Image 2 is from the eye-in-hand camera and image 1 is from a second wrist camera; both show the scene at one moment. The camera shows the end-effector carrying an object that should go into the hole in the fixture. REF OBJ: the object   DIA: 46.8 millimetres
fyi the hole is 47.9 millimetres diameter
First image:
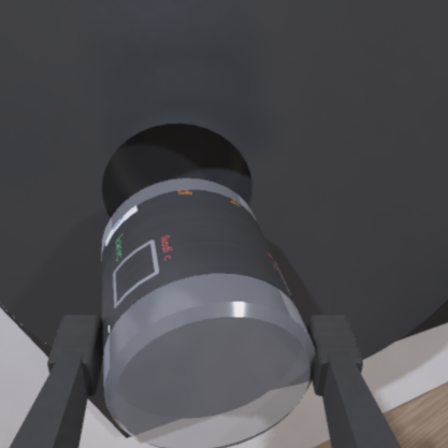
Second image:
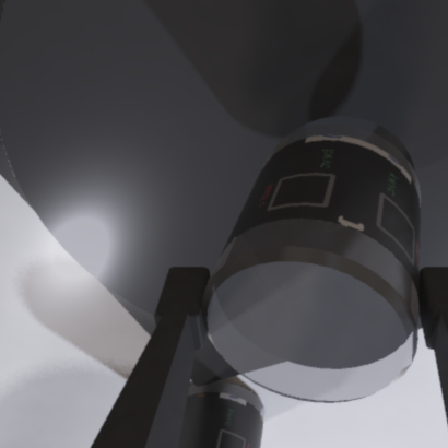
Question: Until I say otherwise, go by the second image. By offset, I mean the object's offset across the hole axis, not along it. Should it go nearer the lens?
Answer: No
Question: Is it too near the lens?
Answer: Yes
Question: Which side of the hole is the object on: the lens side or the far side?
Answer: the lens side
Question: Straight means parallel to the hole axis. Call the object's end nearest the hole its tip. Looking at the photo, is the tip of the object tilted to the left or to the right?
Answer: To the right.
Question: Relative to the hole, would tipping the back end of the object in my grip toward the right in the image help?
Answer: Yes
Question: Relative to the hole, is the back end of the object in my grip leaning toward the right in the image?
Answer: No
